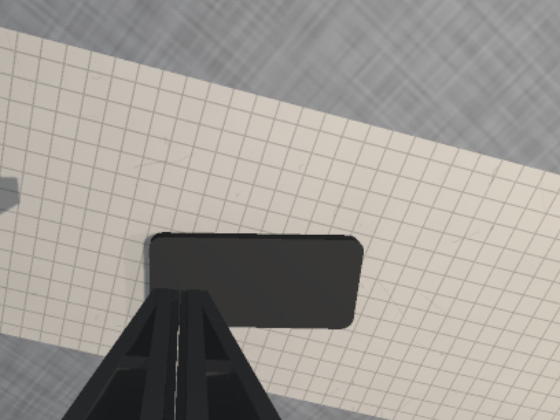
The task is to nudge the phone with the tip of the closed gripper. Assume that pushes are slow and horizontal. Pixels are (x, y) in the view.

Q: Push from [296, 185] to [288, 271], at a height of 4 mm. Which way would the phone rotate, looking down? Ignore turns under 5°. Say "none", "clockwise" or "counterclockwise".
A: clockwise
